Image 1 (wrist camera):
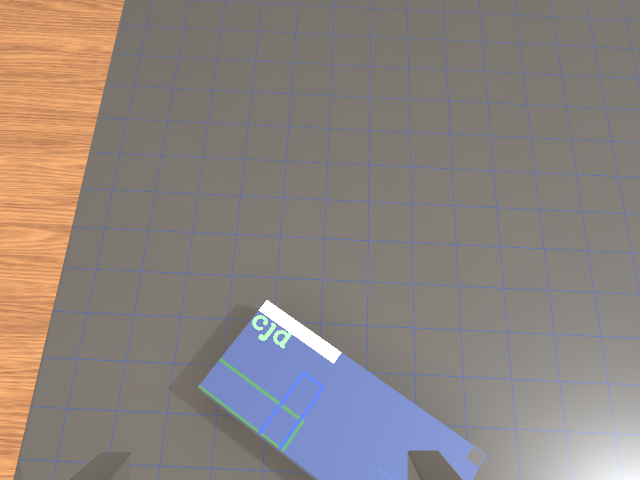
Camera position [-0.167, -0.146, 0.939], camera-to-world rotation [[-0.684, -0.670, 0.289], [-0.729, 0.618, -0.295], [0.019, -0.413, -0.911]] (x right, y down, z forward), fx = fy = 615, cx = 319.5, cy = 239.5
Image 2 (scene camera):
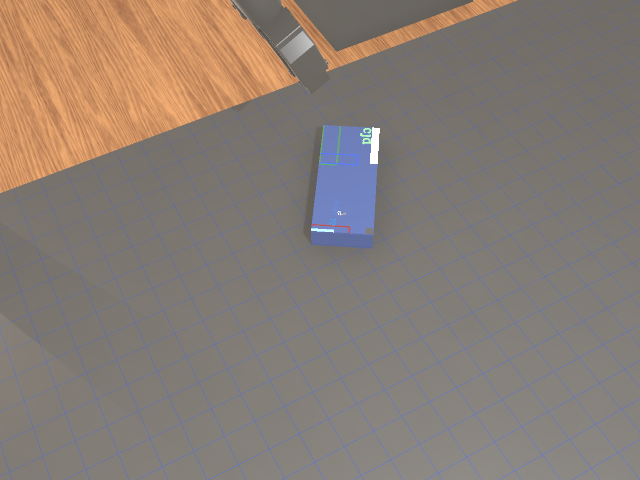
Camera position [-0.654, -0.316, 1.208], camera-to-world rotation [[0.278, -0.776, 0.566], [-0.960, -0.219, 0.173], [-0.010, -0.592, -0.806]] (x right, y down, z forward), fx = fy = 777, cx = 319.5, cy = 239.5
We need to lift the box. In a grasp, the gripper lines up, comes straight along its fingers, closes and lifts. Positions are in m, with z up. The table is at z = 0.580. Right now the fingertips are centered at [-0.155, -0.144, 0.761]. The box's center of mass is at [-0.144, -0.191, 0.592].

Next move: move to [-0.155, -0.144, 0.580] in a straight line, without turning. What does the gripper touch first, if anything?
The box
